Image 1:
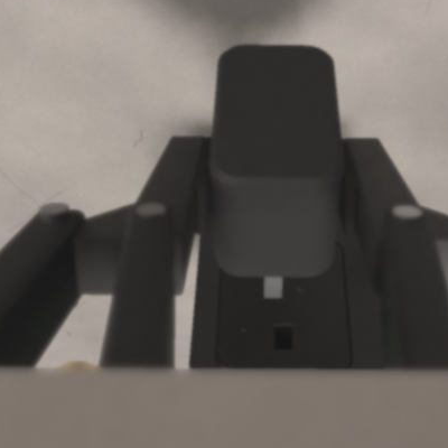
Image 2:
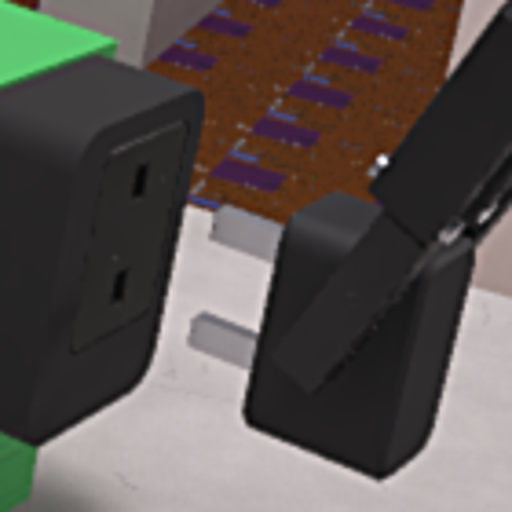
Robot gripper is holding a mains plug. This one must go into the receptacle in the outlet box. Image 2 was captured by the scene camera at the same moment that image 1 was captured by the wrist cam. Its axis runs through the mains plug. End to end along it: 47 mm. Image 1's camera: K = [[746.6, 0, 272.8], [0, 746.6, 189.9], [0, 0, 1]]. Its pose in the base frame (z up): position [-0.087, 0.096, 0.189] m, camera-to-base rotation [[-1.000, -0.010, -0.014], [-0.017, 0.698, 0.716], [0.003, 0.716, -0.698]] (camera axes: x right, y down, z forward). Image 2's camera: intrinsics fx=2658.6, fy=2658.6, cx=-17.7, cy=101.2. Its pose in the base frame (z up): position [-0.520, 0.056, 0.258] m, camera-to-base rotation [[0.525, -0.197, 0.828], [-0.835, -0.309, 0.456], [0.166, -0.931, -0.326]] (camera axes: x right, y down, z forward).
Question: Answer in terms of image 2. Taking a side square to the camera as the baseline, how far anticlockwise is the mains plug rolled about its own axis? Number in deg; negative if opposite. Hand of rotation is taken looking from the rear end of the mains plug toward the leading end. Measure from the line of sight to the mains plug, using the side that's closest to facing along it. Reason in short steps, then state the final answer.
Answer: Across its leading end, its midline runs from (190, 343) to (219, 206)
Square to the camera, that would run from (178, 345) to (232, 205)
So it's rolled about 23° anticlockwise
Answer: 23
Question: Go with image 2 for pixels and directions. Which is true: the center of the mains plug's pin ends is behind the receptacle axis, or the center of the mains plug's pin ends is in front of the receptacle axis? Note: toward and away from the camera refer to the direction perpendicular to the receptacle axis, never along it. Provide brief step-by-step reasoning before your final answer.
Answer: Image 2: leading end at (205, 275), receptacle at (129, 236)
Image 1: leading end at (272, 252), receptacle at (283, 300)
Let g be the gap along the axis, d the offset away from image 2's camera, and s the offset downward in image 2
s ≈ 1.8 mm
In image 2 it looks 15.9 mm out along the axis: 0.92 g + 0.39 d = 15.9
In image 1 it looks -3.1 mm across the axis (right is positive): -0.94 d + 0.35 s = -3.1
Solving: g = 15.6 mm, d = 4.0 mm
Answer: Behind
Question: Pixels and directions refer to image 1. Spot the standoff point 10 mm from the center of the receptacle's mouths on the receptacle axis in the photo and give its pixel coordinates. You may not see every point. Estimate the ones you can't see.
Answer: (284, 276)
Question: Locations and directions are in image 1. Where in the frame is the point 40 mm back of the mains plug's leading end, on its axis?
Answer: (275, 129)
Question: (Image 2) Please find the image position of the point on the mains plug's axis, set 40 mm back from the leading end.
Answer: (397, 349)
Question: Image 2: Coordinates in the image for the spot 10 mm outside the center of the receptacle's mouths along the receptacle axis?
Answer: (175, 253)
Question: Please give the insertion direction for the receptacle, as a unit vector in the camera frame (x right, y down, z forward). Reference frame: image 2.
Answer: [-0.83, -0.31, 0.46]
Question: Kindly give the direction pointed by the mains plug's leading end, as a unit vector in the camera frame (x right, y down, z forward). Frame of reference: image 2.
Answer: [-0.83, -0.31, 0.46]
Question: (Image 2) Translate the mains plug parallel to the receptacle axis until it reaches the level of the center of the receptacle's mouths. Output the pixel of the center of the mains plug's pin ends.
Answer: (134, 247)
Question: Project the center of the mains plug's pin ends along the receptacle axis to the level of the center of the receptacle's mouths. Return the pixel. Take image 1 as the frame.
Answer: (271, 290)
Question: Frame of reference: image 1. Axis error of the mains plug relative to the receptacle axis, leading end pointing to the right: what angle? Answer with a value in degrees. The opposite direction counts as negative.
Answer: 0
